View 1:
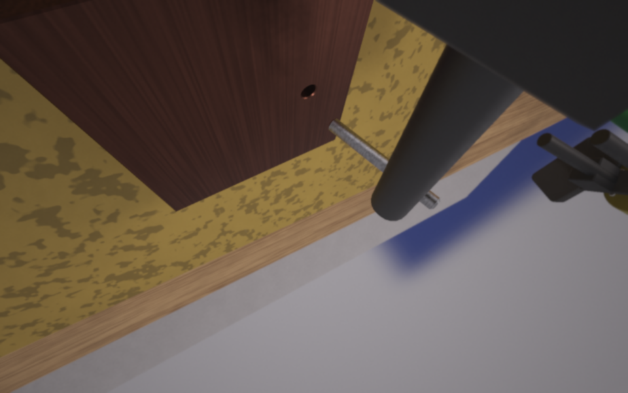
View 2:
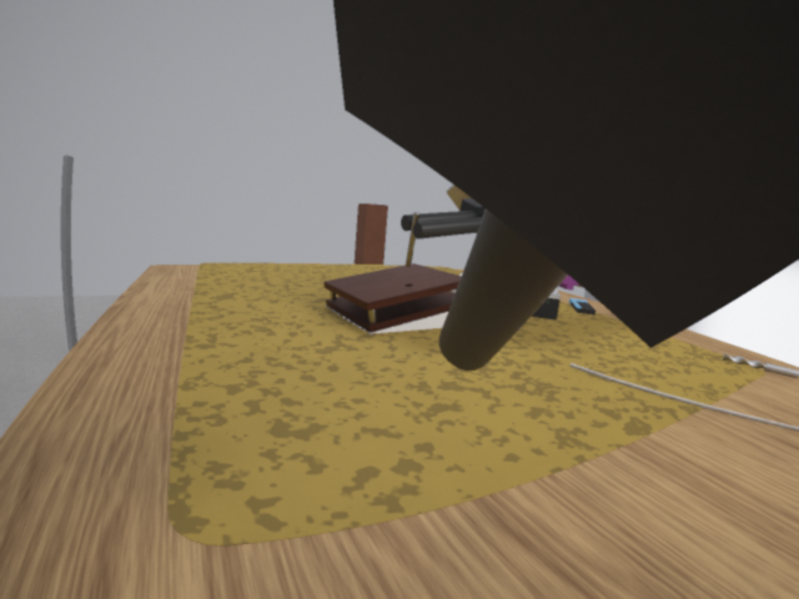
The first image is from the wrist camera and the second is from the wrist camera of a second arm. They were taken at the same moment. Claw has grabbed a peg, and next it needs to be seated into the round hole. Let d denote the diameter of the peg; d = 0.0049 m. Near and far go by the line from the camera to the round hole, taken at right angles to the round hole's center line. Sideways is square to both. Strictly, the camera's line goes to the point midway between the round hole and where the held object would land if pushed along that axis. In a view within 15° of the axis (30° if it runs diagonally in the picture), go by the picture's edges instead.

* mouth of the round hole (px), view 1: [308, 91]
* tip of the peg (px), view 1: [331, 123]
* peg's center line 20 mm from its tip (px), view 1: [374, 157]
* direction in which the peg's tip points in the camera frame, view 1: [-0.73, -0.64, 0.25]
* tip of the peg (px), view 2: [408, 266]
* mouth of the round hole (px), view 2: [408, 285]
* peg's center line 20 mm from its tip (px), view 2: [411, 243]
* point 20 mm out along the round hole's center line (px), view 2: [407, 260]
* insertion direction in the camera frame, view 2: [0.08, 0.96, 0.28]
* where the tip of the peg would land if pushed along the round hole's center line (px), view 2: [409, 285]
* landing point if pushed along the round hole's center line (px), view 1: [310, 91]

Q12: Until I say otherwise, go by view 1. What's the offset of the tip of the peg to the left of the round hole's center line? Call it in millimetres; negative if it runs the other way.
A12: -0.5

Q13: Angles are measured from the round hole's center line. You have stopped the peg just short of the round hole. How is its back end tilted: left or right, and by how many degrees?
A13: Right, 17°

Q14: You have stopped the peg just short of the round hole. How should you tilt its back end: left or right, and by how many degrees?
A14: Left, 17°
